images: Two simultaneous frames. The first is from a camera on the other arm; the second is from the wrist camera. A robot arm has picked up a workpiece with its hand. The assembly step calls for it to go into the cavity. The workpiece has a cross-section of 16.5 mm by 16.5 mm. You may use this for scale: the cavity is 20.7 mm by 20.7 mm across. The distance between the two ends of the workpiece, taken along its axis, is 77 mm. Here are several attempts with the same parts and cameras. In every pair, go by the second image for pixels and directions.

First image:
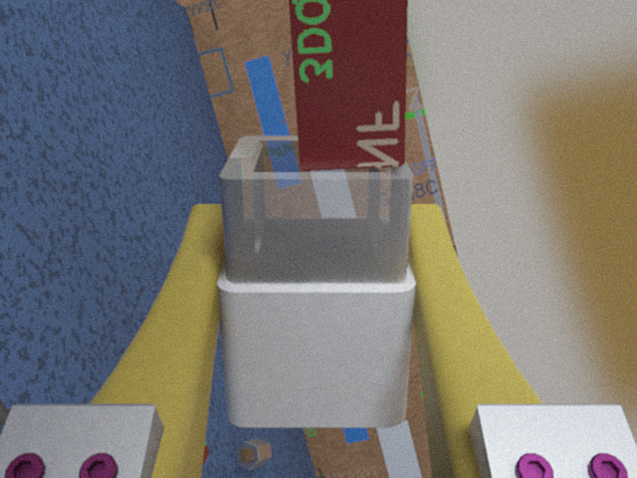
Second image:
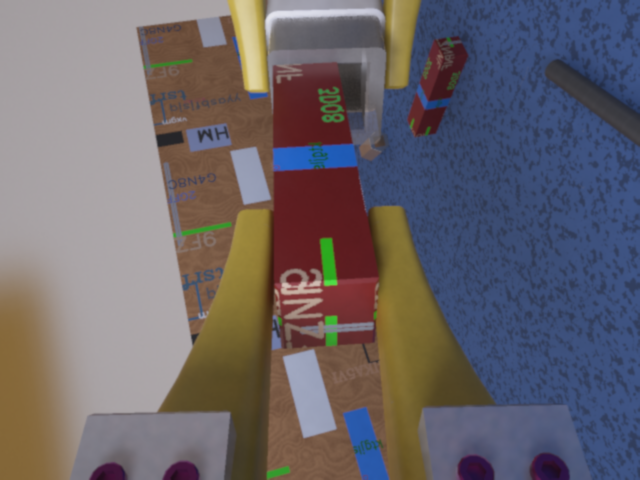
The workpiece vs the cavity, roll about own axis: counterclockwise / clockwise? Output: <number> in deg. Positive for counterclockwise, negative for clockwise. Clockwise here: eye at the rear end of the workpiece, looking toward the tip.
0
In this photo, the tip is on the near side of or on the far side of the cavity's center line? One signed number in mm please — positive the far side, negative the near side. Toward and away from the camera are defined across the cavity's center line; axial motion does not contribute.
-3
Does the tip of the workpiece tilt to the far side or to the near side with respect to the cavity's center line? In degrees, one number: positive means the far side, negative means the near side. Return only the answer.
+4
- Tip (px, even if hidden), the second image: (306, 92)

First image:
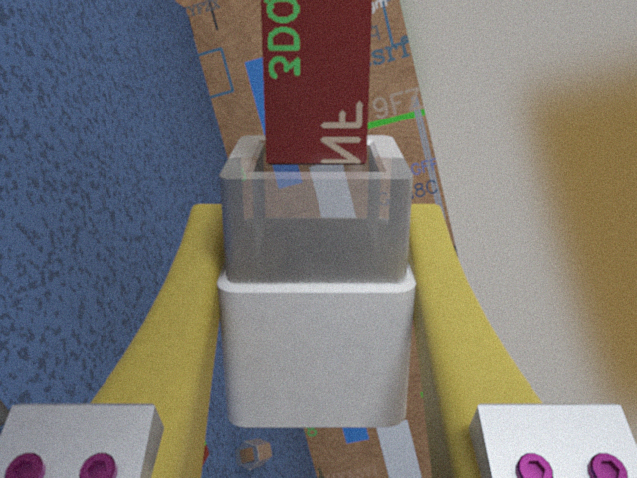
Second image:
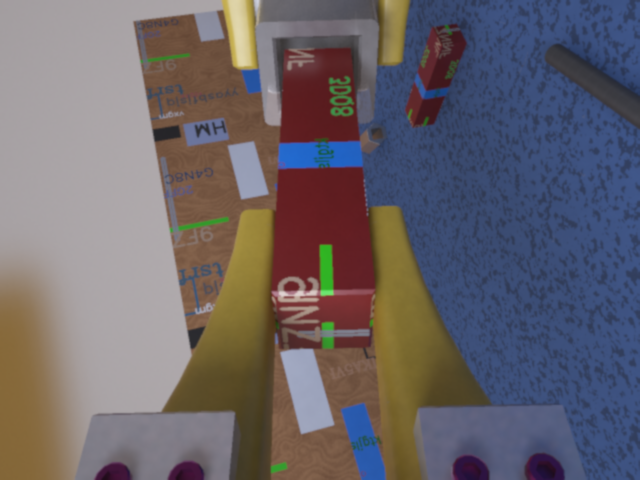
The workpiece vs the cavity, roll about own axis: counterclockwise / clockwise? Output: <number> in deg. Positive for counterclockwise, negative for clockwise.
0
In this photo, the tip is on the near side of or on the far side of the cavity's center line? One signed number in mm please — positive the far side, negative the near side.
0
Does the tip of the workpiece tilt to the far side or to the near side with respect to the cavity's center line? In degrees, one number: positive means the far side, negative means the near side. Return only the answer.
0
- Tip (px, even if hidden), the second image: (318, 76)

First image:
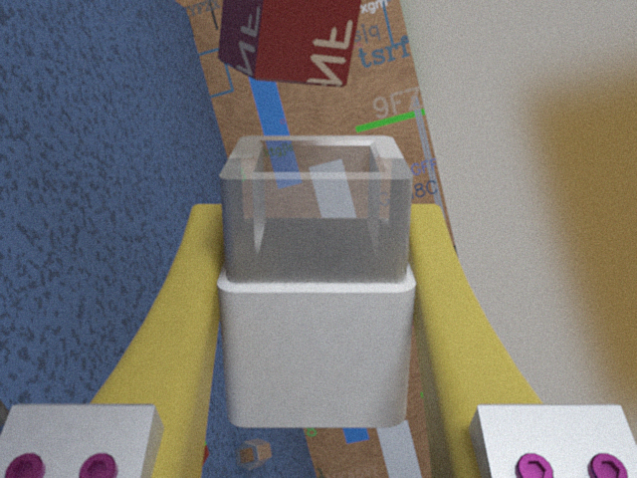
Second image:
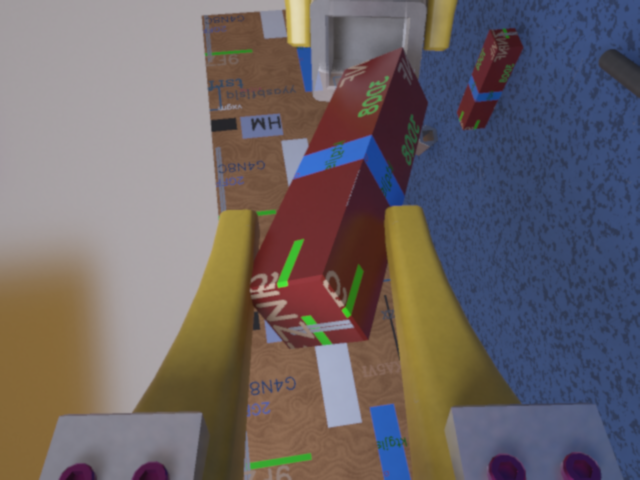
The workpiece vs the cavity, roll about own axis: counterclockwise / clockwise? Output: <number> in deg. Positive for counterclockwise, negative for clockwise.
+29
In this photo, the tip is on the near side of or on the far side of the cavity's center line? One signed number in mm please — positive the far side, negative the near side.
+1
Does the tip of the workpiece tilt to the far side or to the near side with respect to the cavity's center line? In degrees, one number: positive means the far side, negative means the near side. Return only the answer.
+1
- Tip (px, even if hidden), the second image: (386, 85)

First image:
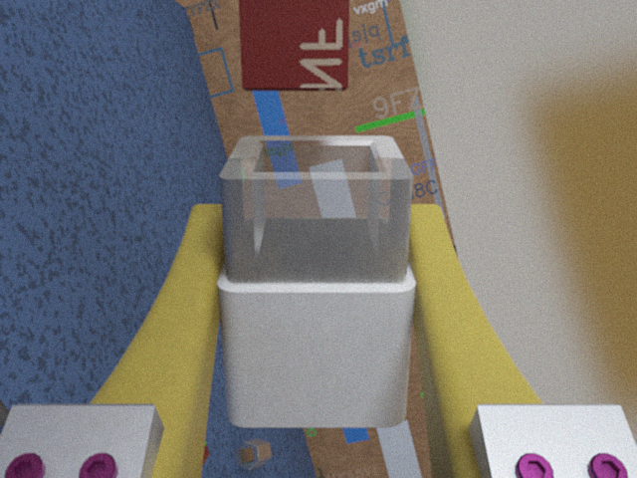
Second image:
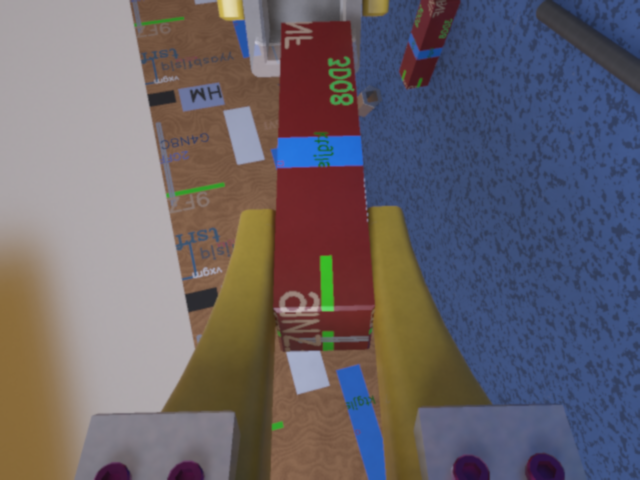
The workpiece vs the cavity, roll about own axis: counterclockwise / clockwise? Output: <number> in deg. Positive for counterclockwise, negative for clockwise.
0
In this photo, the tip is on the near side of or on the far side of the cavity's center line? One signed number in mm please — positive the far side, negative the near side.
0
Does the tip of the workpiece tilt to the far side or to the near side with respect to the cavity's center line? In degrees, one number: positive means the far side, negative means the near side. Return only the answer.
-5
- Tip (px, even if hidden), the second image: (316, 49)
